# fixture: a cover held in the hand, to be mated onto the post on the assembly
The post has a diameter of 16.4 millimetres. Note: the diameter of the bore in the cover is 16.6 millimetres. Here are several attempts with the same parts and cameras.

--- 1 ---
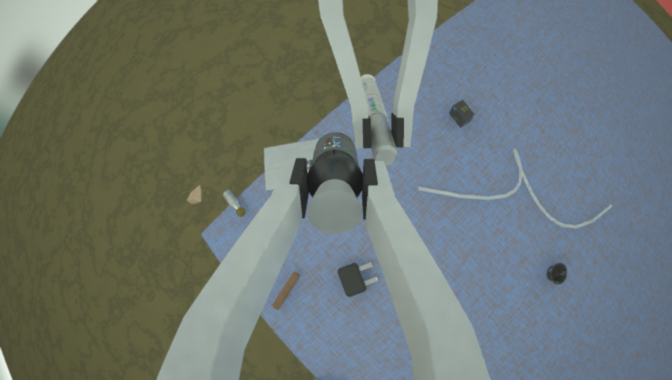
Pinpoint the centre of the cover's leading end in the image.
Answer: [335, 150]

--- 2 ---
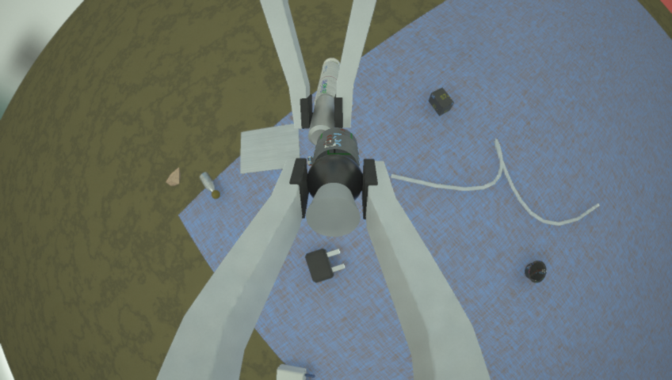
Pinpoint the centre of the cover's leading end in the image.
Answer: [337, 145]

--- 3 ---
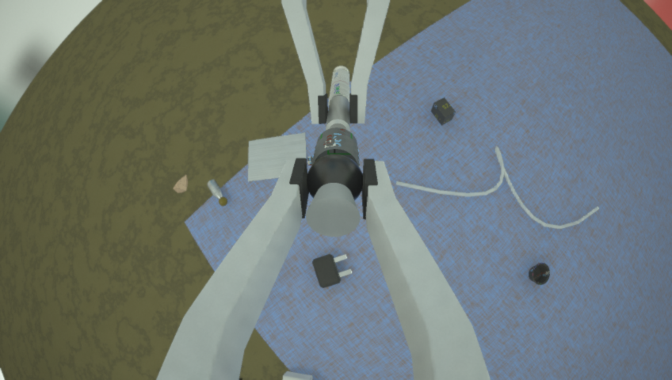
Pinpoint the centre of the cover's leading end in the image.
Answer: [337, 145]

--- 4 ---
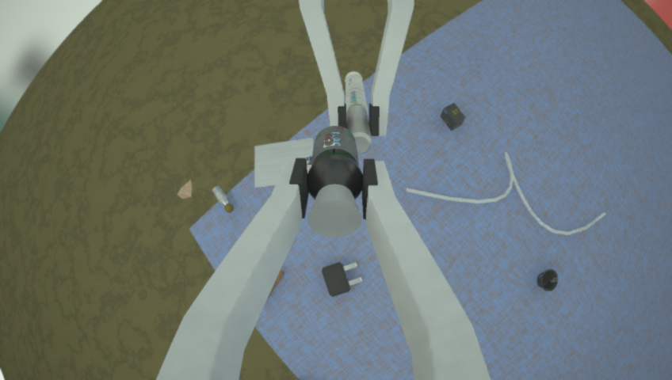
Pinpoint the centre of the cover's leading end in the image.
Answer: [335, 143]

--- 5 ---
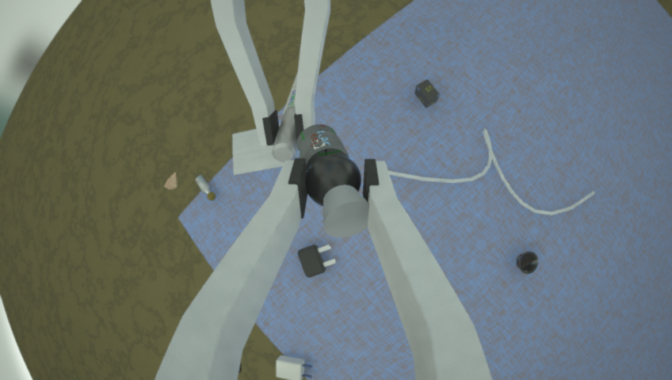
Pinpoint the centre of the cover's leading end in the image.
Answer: [317, 141]

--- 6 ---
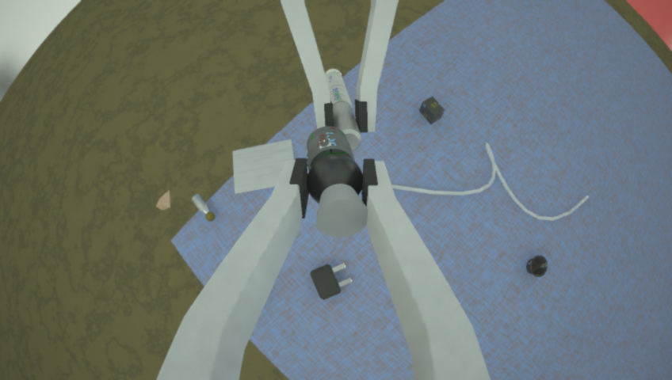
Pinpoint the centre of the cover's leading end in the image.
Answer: [327, 144]

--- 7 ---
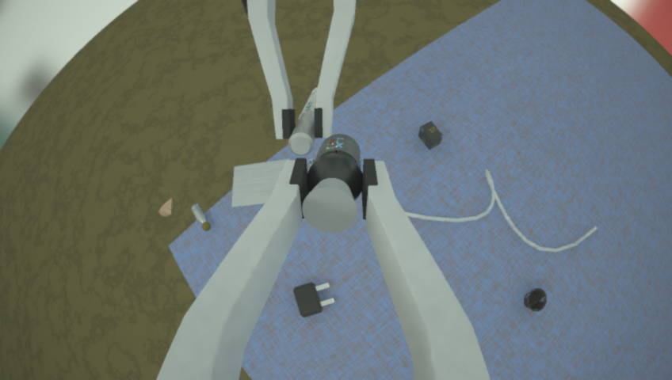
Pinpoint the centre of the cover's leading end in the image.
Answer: [340, 152]

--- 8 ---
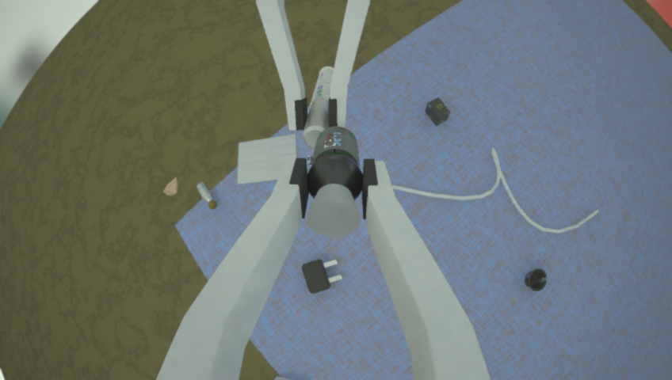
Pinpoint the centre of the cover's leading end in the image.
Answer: [336, 144]
